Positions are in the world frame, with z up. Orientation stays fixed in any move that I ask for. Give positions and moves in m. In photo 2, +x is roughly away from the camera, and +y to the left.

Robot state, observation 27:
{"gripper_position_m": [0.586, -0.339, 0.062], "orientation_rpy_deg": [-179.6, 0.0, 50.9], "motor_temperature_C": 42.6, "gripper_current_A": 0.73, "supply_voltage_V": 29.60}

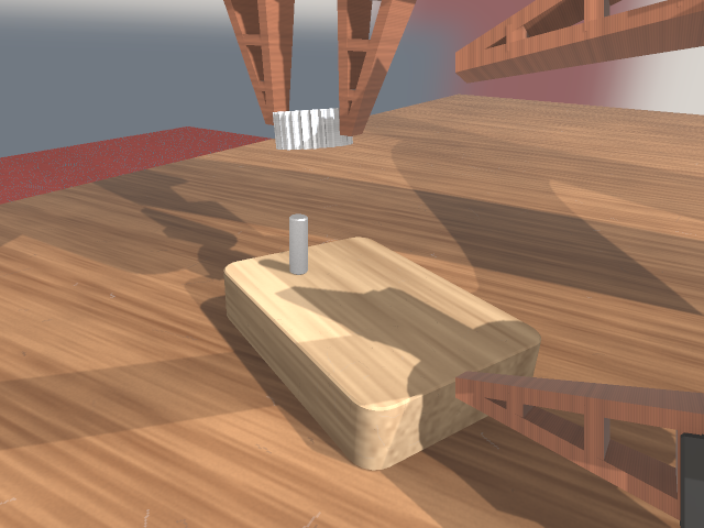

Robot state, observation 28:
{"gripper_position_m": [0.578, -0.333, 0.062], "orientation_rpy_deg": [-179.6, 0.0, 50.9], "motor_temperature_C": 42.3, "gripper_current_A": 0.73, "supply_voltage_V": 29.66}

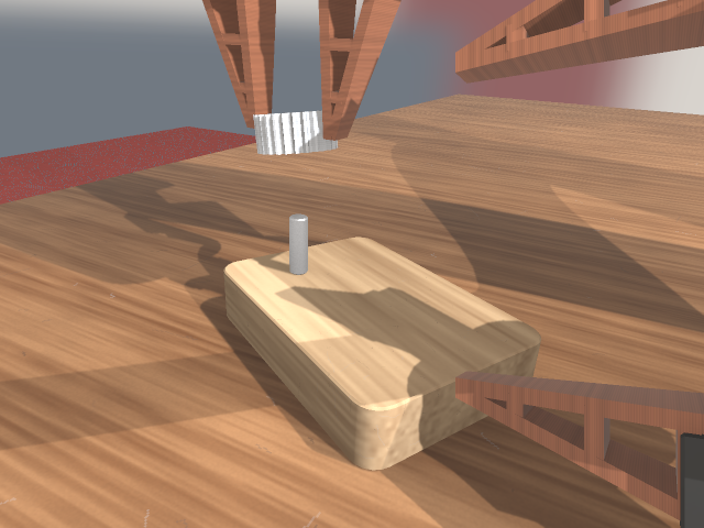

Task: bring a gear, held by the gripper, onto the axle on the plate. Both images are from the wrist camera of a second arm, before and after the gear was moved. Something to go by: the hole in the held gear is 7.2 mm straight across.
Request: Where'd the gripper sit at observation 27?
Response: [0.586, -0.339, 0.062]
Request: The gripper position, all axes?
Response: [0.578, -0.333, 0.062]
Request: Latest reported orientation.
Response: [-179.6, 0.0, 50.9]
